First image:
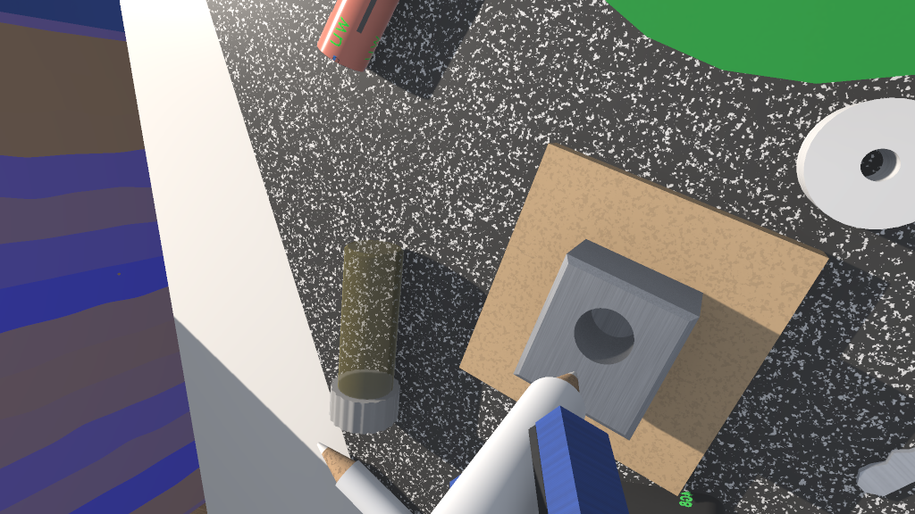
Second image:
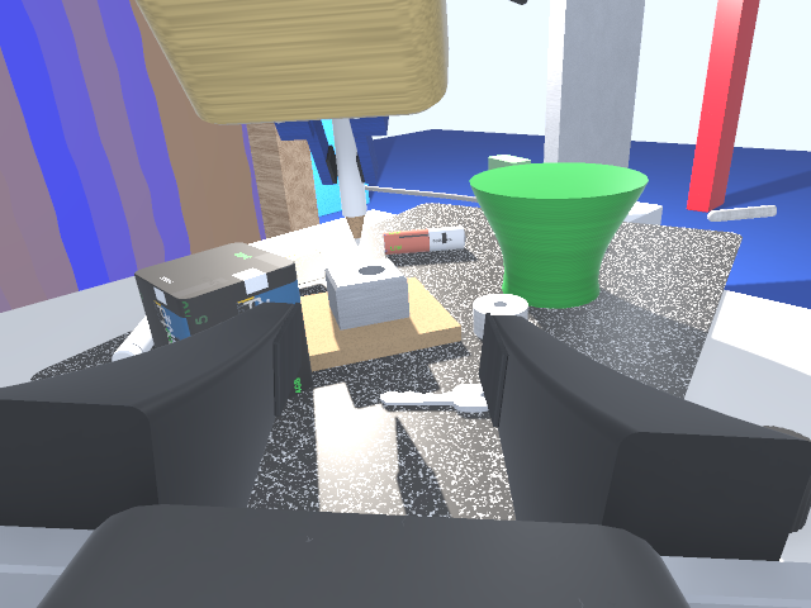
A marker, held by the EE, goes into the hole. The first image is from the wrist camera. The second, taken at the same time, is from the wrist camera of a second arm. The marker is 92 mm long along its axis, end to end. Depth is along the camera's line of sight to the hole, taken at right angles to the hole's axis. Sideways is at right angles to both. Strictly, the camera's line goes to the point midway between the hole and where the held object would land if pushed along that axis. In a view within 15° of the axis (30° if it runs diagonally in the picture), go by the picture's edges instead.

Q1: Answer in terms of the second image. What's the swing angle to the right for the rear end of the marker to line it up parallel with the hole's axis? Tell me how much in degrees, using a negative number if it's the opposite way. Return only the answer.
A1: 0
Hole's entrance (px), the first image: (603, 336)
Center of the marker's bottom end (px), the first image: (574, 374)
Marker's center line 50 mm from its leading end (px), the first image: (502, 489)
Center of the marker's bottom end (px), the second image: (358, 245)
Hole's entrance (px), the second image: (371, 270)
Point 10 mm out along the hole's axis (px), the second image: (370, 253)
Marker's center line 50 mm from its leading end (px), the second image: (348, 154)
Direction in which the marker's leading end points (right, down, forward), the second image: [0.06, 0.91, 0.41]
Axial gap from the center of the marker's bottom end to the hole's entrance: 15.7 mm
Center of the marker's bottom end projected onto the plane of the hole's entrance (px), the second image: (360, 271)
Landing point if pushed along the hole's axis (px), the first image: (588, 351)
